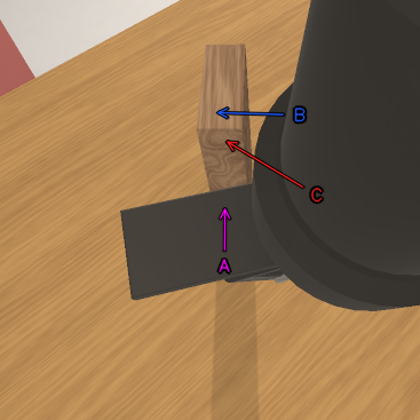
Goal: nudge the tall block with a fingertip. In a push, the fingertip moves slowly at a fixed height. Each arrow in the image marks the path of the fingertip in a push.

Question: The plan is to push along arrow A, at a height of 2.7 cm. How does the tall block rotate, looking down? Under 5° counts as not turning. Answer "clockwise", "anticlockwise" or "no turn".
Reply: no turn
